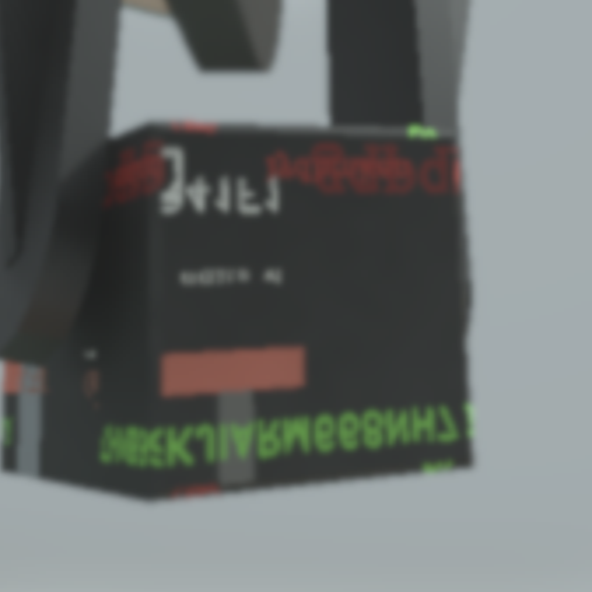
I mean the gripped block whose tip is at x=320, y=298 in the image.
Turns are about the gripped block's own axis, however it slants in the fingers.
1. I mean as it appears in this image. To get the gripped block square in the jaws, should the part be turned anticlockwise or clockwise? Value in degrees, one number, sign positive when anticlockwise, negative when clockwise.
-12
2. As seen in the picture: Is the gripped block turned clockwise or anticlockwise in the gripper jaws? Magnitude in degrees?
anticlockwise, 12 degrees
